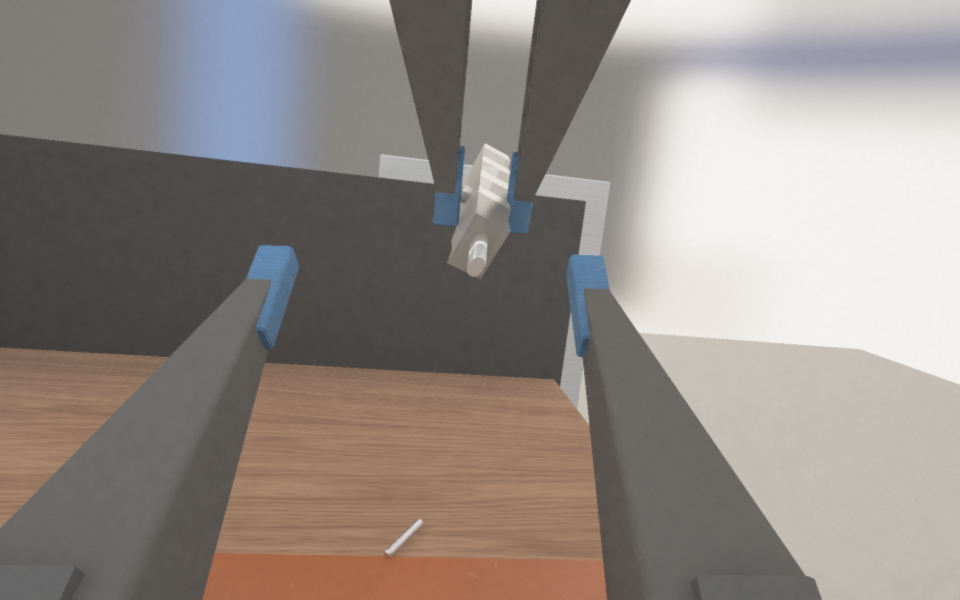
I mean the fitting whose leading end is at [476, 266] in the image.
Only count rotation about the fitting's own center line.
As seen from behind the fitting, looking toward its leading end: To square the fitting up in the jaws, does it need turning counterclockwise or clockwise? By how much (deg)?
22° clockwise
